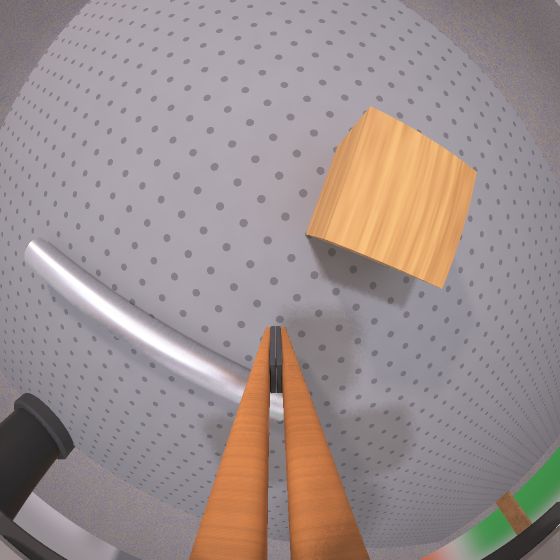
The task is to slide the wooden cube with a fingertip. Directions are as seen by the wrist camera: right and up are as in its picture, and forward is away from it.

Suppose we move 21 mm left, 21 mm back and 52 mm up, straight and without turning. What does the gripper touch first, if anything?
Nothing

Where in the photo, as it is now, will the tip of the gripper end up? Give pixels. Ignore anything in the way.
(229, 235)

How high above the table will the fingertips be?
26 mm
